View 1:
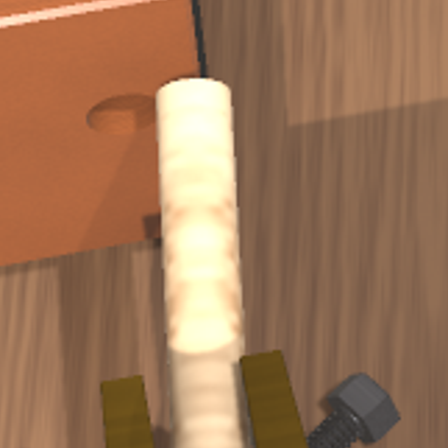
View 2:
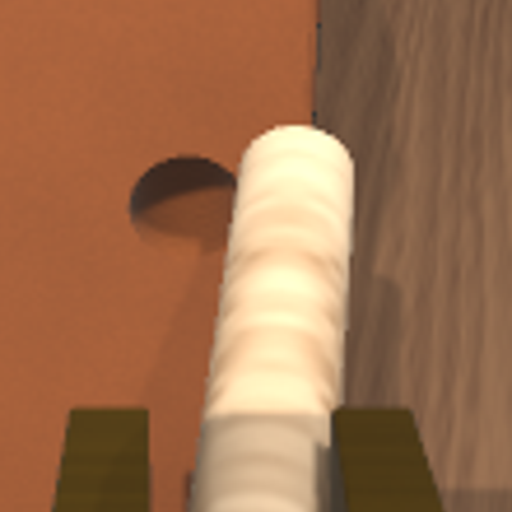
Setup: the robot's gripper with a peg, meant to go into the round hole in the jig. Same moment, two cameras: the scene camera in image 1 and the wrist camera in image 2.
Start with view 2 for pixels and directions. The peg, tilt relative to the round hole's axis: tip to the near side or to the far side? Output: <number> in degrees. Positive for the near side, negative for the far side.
4
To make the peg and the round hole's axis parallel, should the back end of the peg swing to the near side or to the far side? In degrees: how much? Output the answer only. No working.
Near side, 4°
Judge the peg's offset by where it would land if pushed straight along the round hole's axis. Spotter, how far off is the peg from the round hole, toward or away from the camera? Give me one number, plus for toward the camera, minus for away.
+3.1 mm
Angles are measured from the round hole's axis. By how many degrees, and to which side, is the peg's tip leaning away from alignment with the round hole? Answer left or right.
8 degrees, right
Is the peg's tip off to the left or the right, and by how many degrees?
The right, 8°
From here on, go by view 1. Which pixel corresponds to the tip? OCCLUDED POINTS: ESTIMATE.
(193, 95)
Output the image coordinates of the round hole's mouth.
(124, 114)
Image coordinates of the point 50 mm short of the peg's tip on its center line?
(209, 422)
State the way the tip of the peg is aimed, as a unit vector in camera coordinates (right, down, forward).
[-0.05, -0.87, 0.48]
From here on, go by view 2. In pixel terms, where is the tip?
(297, 175)
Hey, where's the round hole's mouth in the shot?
(187, 208)
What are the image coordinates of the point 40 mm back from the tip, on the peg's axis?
(267, 451)
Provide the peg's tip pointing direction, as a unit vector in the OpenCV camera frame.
[0.12, -0.58, 0.80]
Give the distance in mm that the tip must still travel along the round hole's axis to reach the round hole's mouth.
1.3 mm
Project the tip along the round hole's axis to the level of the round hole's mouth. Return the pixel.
(296, 168)
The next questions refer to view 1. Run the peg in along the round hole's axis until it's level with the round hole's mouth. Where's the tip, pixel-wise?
(191, 87)
